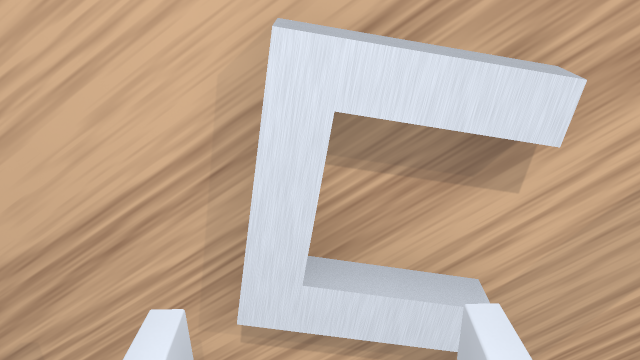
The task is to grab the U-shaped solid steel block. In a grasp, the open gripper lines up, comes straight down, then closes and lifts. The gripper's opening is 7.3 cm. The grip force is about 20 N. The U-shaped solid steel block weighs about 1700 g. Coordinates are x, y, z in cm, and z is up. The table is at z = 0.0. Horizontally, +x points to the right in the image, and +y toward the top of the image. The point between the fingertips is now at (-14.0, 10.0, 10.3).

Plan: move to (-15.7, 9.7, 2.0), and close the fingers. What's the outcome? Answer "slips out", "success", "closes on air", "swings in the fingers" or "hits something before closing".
slips out

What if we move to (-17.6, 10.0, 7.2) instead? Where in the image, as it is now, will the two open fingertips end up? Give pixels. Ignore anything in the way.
(105, 269) and (327, 265)

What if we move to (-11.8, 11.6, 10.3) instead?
(271, 287) and (557, 282)

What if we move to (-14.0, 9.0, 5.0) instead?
(226, 256) and (419, 252)

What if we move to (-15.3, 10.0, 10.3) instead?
(143, 337) and (413, 332)

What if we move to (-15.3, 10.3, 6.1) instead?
(182, 241) and (392, 238)

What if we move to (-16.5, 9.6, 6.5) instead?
(145, 266) and (356, 262)
